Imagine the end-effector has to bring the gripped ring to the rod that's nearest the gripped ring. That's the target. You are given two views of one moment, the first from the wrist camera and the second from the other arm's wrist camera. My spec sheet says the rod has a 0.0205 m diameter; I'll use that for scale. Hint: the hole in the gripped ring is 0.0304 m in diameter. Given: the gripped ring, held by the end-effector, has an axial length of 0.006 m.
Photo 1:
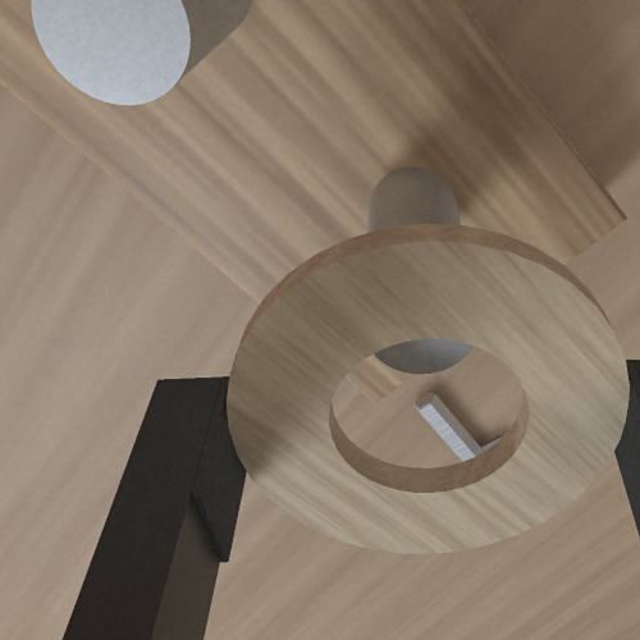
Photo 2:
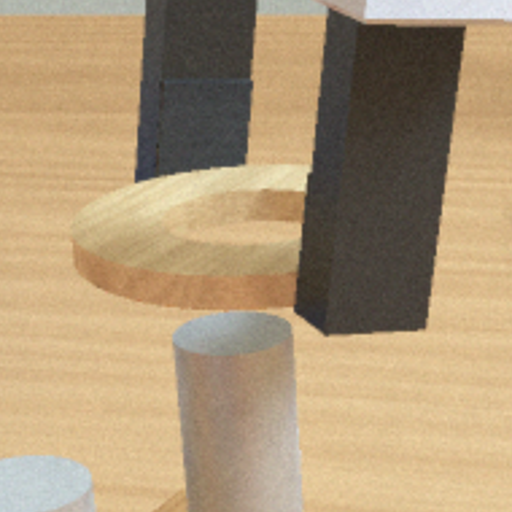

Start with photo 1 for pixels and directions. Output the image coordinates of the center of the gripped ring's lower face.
(427, 398)

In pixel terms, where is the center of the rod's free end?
(421, 325)

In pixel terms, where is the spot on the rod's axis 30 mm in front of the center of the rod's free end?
(431, 441)

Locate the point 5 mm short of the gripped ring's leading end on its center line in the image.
(429, 419)

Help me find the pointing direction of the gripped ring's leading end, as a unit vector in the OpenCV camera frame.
[-0.04, -0.55, 0.83]

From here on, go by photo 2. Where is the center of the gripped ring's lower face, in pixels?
(253, 248)

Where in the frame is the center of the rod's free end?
(232, 332)

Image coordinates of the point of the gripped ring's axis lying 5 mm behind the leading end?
(252, 219)

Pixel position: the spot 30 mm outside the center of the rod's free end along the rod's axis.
(219, 159)

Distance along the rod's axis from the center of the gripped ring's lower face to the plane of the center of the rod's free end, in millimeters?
14 mm

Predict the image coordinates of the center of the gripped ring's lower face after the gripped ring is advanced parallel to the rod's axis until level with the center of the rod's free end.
(259, 326)

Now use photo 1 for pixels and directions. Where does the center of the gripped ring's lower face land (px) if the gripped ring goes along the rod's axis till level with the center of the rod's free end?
(423, 349)

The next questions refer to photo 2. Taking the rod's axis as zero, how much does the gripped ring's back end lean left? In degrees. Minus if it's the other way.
-1

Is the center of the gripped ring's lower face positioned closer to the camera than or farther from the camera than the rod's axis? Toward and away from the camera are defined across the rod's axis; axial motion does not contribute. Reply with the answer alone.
farther

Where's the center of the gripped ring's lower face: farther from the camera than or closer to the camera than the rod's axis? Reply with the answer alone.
farther
